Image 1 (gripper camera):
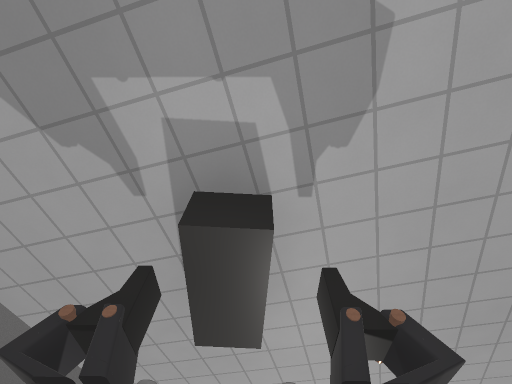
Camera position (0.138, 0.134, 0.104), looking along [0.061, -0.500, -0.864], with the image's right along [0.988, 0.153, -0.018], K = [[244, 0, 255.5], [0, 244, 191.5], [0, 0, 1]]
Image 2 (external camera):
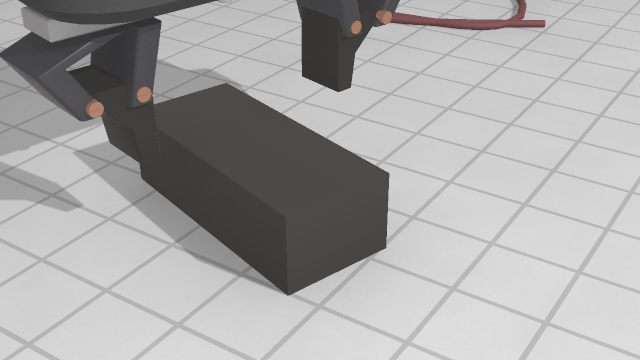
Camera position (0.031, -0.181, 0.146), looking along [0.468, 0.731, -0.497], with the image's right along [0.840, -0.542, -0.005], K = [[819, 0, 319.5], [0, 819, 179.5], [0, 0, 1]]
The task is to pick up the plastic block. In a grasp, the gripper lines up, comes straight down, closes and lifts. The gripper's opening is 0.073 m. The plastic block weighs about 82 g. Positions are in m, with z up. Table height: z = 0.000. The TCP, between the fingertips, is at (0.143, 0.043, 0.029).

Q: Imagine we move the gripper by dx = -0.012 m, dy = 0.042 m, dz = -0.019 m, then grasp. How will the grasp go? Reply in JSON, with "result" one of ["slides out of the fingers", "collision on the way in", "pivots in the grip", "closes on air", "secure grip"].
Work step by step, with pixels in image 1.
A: Open fingertips: (141, 176) and (311, 177)
Their height above the table: 0.011 m
Way in: clear.
Between the pads: nothing. They close 0.003 m to the side of it.
Answer: {"result": "closes on air"}

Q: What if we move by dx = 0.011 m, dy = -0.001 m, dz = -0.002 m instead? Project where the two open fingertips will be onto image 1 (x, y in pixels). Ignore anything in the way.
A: (183, 282) and (341, 284)

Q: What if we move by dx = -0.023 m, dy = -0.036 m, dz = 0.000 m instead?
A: (116, 321) and (256, 324)

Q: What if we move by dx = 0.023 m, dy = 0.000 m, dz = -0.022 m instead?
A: (216, 252) and (353, 254)

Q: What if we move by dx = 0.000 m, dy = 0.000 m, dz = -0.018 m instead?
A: (170, 253) and (311, 254)

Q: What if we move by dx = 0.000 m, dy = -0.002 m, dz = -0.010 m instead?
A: (165, 266) and (313, 268)

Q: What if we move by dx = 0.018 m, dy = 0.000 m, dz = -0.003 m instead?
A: (197, 281) and (354, 282)

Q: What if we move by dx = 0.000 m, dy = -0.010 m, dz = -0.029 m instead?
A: (176, 251) and (303, 252)
